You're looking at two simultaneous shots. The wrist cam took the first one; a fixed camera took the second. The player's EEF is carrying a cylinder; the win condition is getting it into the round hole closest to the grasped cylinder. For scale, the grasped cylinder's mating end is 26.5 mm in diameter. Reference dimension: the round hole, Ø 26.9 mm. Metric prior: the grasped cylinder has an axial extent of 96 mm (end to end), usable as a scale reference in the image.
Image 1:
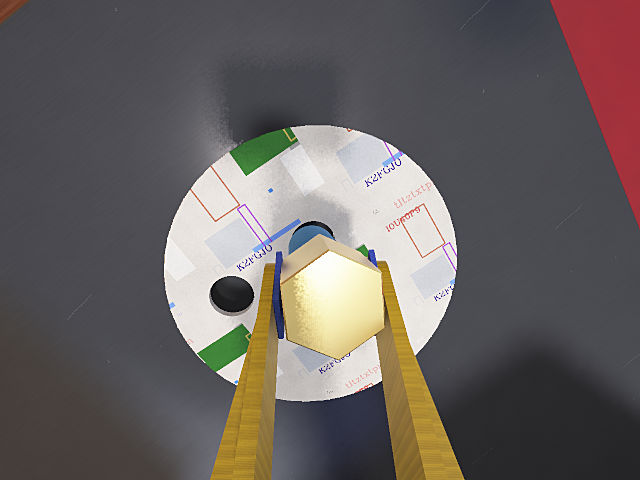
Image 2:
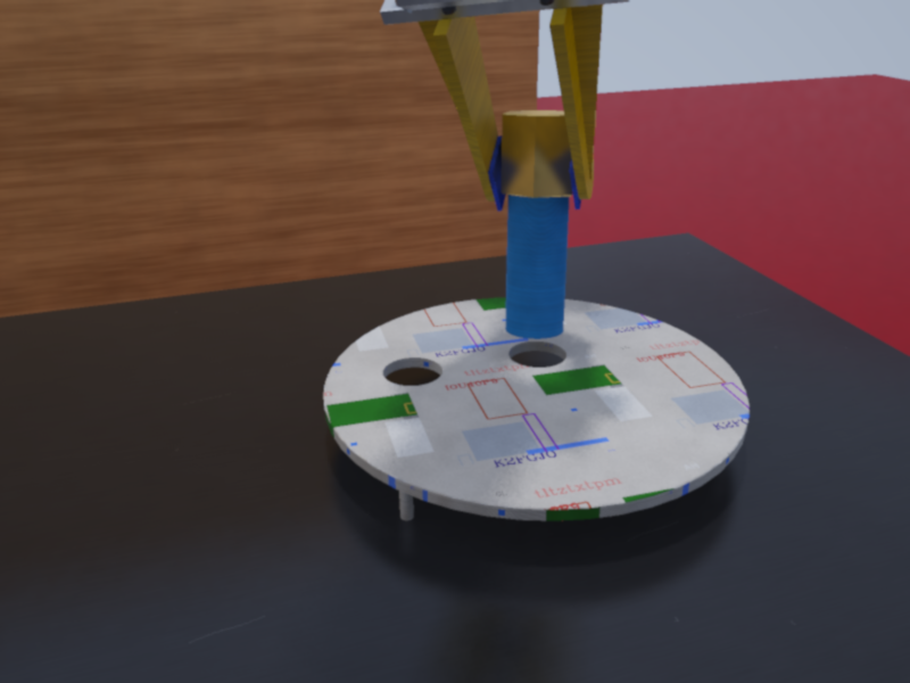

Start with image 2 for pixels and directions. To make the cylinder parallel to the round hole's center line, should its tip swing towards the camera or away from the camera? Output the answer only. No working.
away
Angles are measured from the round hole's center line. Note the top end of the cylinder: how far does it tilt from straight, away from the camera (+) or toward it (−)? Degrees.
7.3°
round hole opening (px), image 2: (537,354)
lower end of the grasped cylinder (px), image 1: (311,248)
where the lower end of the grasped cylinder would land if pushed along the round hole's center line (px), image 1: (309,242)
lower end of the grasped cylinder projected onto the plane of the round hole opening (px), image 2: (533,353)
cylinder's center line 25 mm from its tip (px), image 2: (536,276)
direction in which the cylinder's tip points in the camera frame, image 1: [-0.09, -0.15, 0.98]
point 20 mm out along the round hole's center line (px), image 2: (539,314)
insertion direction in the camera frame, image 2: [0.01, 0.90, 0.45]
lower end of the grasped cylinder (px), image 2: (534,329)
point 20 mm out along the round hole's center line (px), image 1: (316,253)
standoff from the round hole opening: 12.3 mm
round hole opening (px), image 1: (313,242)
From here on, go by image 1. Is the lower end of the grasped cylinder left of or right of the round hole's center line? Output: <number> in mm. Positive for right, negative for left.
-1.8
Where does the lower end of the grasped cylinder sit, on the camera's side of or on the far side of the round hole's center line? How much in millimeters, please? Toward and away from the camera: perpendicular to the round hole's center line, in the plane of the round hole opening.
0.8 mm to the camera's side
